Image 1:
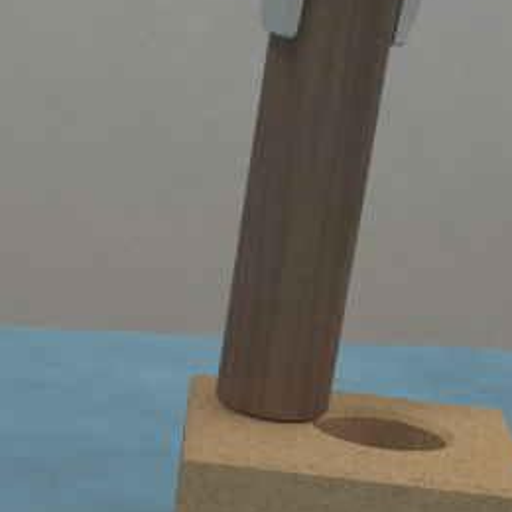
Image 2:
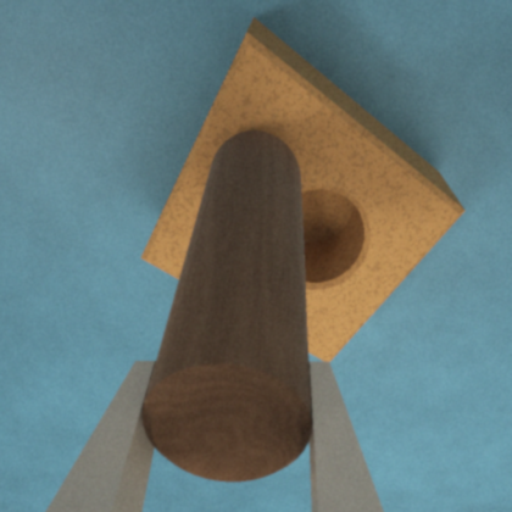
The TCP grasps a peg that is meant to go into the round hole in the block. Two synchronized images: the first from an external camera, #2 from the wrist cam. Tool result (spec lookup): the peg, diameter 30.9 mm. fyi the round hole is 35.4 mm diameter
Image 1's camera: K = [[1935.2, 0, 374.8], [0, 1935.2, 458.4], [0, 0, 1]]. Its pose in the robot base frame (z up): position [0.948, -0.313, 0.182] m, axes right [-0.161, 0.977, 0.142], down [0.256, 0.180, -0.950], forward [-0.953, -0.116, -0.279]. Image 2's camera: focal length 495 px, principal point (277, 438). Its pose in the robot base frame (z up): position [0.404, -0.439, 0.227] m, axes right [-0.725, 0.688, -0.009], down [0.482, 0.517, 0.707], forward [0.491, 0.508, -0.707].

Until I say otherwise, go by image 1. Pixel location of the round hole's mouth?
(382, 428)
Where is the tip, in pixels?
(270, 406)
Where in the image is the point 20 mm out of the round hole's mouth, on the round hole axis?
(393, 357)
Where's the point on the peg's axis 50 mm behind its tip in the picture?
(299, 227)
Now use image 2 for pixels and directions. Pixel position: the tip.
(255, 179)
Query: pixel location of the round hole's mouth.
(317, 241)
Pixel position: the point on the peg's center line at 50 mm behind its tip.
(247, 251)
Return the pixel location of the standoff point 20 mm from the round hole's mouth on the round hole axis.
(320, 266)
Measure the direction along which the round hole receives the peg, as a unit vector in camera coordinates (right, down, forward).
[0.01, -0.71, 0.71]
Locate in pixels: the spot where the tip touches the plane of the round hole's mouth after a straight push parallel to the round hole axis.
(255, 178)
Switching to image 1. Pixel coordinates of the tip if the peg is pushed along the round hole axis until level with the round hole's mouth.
(270, 409)
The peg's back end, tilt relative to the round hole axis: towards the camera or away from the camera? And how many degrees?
Towards, 2.6°
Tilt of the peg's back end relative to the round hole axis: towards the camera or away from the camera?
Towards
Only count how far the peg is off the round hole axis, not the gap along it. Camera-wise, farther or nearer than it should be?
Farther
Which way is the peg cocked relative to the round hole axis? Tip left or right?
Left
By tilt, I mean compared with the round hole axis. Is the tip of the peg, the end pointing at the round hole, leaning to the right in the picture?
No
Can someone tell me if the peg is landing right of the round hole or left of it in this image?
It's landing left of it.
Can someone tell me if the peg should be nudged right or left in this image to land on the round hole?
It should be nudged right.
